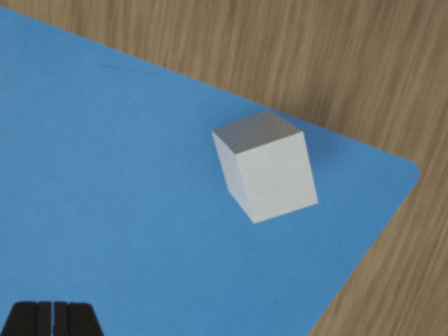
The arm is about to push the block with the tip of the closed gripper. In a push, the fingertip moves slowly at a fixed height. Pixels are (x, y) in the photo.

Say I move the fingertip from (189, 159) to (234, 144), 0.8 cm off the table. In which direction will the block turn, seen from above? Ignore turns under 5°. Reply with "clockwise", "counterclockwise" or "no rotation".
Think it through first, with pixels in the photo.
In the photo, it goes mostly right.
The center of mass is at (261, 164). Projected to the push's height, it's at (253, 156).
The push's line passes above the center of mass.
Pushing right, above the center of mass, turns it clockwise.
Answer: clockwise
